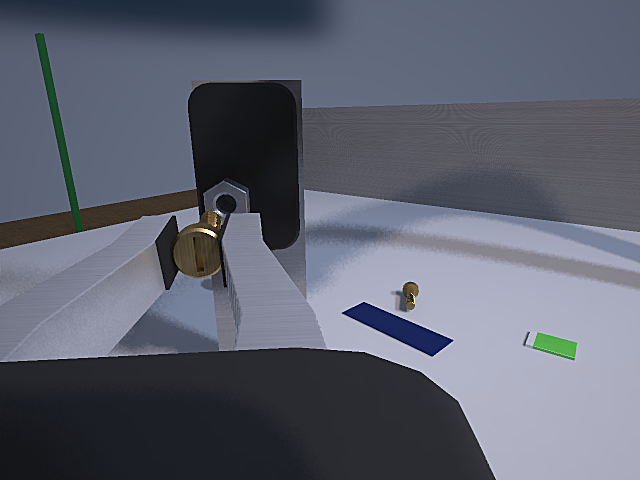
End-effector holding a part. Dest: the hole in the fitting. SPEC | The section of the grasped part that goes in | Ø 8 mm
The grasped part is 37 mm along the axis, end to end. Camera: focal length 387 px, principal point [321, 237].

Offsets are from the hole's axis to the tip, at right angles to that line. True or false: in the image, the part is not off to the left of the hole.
False

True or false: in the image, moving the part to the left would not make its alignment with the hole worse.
False

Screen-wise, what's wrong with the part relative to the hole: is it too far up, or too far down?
It's too far down on the screen.

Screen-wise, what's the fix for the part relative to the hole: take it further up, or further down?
Take it further up on the screen.

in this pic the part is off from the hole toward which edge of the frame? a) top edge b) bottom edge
b

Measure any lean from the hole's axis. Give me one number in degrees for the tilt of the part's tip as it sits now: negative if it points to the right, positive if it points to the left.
+6°
